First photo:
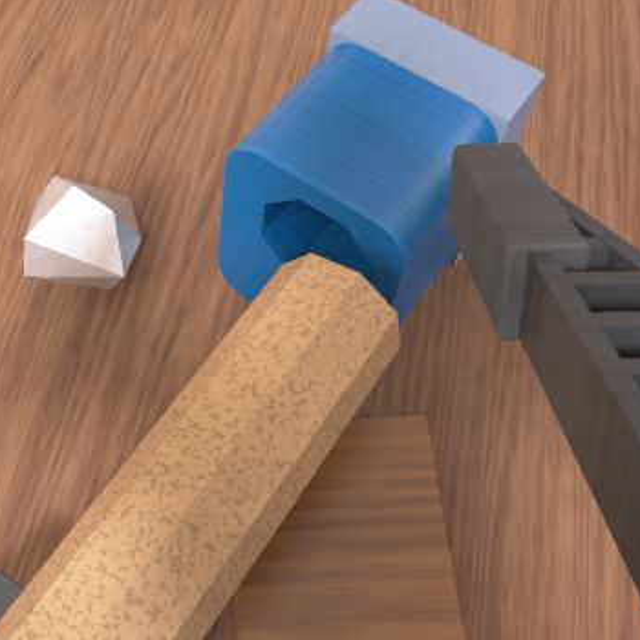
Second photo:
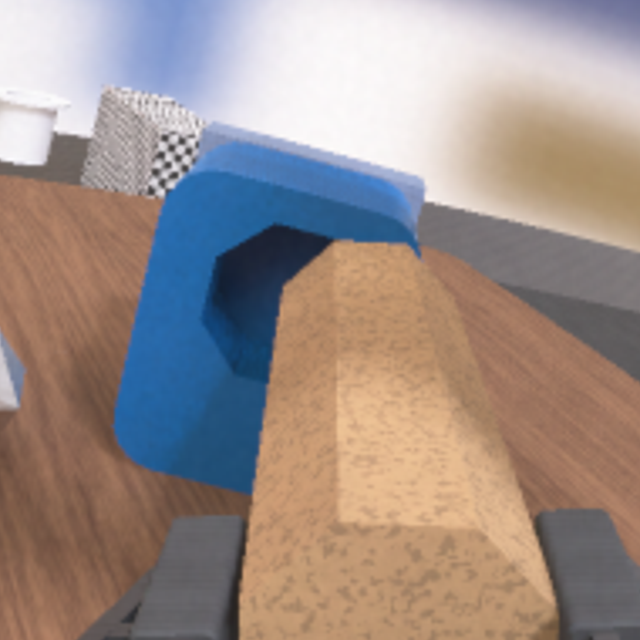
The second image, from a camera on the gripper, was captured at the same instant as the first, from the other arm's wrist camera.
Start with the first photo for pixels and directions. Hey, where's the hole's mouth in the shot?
(315, 251)
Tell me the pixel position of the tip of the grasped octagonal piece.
(340, 305)
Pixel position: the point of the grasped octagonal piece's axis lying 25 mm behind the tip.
(288, 376)
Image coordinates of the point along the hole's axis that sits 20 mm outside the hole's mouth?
(273, 300)
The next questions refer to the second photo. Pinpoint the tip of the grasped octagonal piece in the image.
(366, 324)
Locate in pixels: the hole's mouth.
(287, 309)
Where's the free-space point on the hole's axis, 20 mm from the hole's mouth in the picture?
(281, 334)
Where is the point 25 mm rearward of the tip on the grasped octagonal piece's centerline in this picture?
(369, 363)
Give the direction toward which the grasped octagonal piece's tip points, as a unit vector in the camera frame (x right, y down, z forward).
[-0.05, -0.48, 0.87]
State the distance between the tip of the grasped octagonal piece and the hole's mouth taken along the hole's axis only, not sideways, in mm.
13.3
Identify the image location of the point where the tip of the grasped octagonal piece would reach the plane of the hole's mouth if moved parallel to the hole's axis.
(365, 307)
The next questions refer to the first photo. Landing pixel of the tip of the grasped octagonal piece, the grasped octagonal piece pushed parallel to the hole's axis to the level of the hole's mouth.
(367, 271)
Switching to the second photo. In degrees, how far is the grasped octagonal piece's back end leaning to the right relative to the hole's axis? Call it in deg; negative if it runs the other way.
1
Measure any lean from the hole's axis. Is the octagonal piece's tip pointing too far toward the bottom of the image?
No
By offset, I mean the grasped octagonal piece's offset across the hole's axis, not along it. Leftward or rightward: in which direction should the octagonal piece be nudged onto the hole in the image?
Leftward
